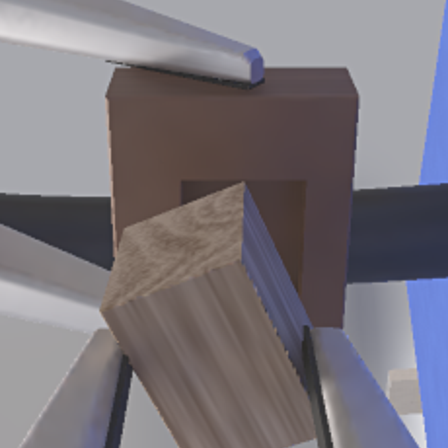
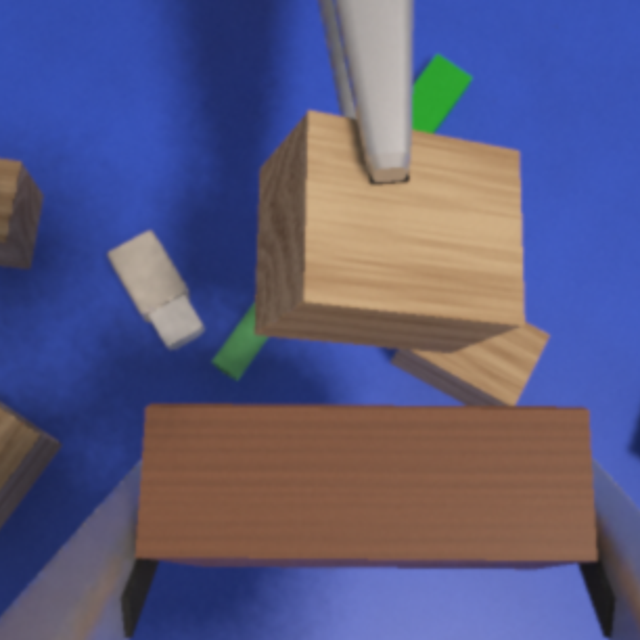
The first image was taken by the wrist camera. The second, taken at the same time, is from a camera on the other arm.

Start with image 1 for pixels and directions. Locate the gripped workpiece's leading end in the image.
[223, 283]
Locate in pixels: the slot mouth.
[242, 261]
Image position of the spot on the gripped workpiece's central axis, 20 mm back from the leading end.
[219, 340]
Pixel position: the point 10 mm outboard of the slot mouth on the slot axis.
[243, 284]
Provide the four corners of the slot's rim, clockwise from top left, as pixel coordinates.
[179, 180], [306, 179], [299, 336], [183, 336]
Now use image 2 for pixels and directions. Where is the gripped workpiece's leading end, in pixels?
[386, 330]
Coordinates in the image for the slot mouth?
[411, 436]
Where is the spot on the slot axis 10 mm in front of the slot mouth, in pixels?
[411, 377]
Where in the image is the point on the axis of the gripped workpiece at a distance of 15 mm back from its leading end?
[386, 245]
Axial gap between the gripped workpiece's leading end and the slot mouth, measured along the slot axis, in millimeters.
17 mm
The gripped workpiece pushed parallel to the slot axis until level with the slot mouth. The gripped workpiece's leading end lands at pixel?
[385, 432]
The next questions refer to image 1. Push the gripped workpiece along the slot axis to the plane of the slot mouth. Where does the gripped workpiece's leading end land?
[223, 244]
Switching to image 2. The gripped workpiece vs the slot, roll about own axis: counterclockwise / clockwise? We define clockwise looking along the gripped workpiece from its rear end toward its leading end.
counterclockwise
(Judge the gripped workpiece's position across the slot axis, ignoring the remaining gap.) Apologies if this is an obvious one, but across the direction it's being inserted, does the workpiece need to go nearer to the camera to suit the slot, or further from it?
further
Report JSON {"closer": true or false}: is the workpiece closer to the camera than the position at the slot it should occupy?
{"closer": true}
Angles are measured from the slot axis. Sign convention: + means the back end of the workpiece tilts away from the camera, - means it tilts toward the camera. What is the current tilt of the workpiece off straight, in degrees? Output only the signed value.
-2
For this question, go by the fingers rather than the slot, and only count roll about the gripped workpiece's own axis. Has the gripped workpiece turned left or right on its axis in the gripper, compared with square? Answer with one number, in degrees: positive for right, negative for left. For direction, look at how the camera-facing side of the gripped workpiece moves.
24
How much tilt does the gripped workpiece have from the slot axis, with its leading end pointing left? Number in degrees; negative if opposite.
0
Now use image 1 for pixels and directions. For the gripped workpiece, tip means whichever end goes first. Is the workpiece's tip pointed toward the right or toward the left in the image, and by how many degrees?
Toward the right, 2°
